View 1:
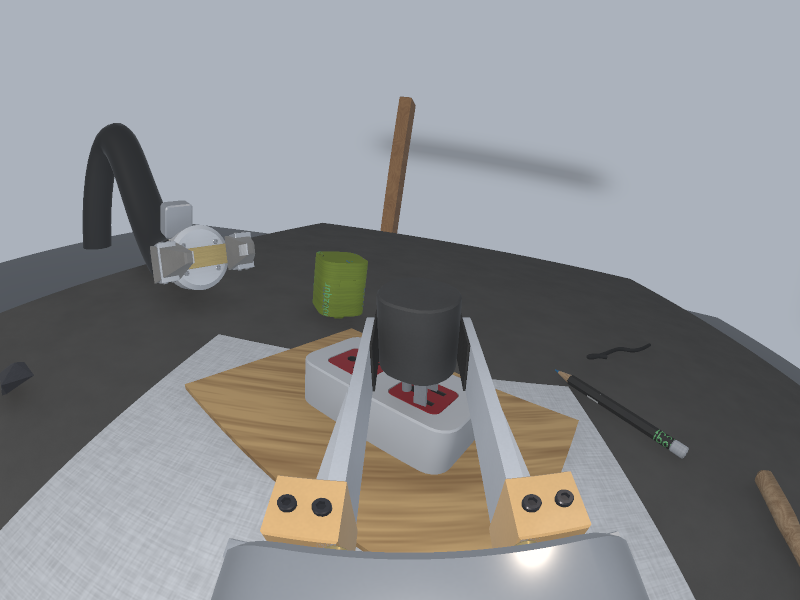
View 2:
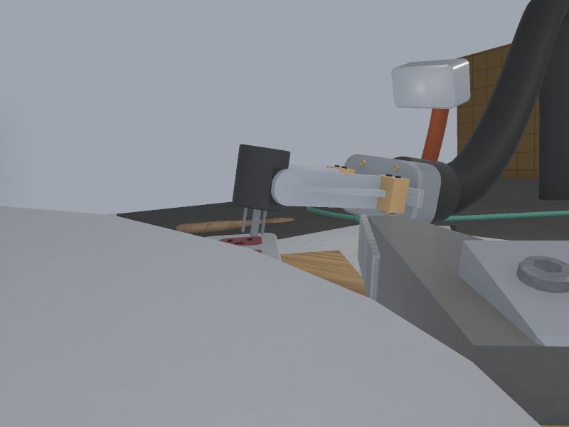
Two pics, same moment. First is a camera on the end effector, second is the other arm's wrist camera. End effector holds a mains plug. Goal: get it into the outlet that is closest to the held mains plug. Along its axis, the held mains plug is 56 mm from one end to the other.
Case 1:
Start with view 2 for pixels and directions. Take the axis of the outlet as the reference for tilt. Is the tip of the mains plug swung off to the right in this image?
No.
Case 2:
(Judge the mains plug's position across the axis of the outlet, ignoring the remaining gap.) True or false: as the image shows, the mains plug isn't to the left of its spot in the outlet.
True
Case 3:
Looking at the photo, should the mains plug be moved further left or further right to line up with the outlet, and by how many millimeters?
Further left, 8.9 mm
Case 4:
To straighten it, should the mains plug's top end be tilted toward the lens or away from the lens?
Away from the lens, 2 degrees.
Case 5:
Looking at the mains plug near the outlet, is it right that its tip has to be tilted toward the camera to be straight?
Yes
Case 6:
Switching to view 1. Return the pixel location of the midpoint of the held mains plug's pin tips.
[416, 393]
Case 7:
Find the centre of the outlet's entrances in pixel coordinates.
[424, 393]
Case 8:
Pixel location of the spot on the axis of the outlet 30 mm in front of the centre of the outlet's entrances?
[433, 341]
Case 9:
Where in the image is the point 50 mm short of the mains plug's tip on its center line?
[418, 304]
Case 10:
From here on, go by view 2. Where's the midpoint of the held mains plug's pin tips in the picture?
[252, 234]
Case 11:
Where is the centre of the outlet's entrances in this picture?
[239, 241]
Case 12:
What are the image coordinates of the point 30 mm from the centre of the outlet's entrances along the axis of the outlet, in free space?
[236, 195]
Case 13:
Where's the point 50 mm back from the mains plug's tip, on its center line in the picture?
[263, 156]
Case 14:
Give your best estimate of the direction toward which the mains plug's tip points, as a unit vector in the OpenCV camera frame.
[-0.15, 0.98, 0.14]
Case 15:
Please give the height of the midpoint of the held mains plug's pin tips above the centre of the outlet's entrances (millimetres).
4.0 mm
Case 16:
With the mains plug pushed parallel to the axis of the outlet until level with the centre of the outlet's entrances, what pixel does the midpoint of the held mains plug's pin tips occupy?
[253, 240]
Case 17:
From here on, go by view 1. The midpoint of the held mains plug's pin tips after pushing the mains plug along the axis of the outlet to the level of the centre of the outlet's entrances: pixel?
[415, 399]
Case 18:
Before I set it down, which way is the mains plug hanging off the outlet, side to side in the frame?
Left
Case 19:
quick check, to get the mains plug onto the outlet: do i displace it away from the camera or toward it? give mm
away from the camera, 8.1 mm
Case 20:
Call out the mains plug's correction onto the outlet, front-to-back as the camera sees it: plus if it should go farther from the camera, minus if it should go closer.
+8.1 mm
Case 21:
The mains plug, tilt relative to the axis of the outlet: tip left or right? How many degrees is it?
Right, 6°
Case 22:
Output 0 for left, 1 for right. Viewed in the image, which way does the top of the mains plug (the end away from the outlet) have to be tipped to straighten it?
1
